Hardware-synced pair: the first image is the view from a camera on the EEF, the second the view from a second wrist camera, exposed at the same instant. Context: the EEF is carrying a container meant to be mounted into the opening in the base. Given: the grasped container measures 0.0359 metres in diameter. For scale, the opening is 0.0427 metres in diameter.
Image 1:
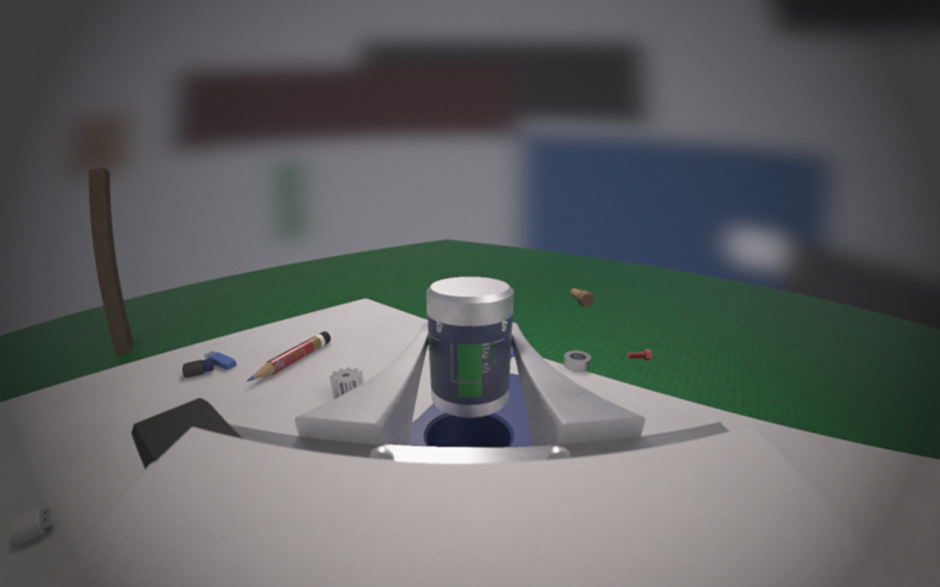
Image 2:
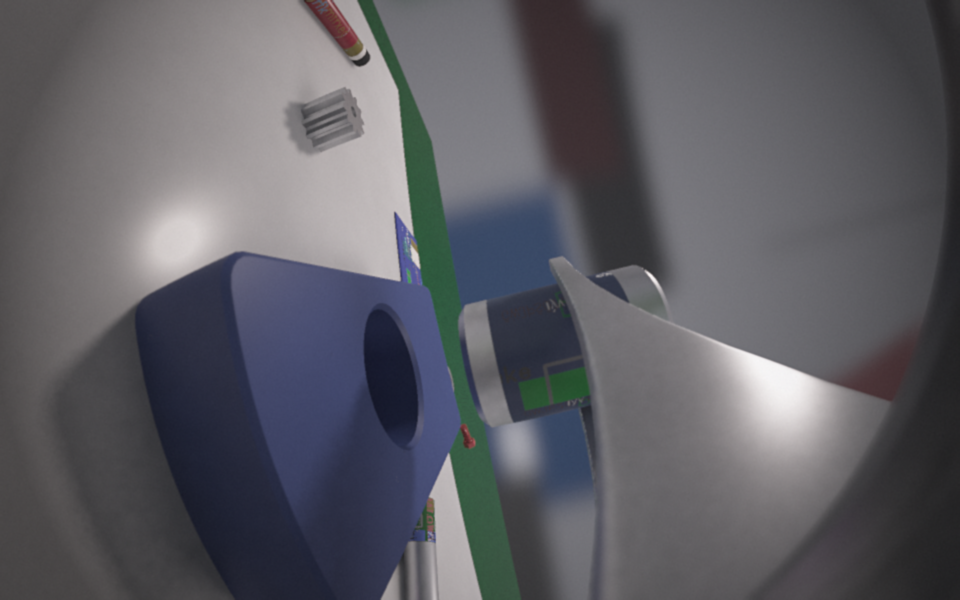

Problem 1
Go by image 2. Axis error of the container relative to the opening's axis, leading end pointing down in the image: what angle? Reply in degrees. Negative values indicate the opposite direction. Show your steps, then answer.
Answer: Leading end at (473, 367)
20 mm back along its center line: (541, 351)
If it were straight, that would be at (542, 352)
The difference has a component of 0.1 px up in the image
At about 3.51 px/mm, that's 0.1 / 3.51 = 0.0 mm
Its tail end leans asin(0.0 / 20) = 0° that way
Answer: 0
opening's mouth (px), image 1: (468, 433)
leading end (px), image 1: (469, 398)
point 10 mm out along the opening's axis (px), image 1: (468, 418)
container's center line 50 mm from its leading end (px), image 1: (469, 295)
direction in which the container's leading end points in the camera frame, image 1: [0.00, 0.96, 0.27]
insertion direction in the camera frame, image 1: [0.00, 0.96, 0.27]
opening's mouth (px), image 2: (398, 375)
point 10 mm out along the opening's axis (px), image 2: (429, 370)
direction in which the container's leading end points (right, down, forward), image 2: [-0.97, 0.23, 0.08]
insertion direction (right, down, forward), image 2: [-0.97, 0.23, 0.09]
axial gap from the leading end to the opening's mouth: 23.6 mm
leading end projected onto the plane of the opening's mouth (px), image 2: (397, 382)
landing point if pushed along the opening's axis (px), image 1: (469, 437)
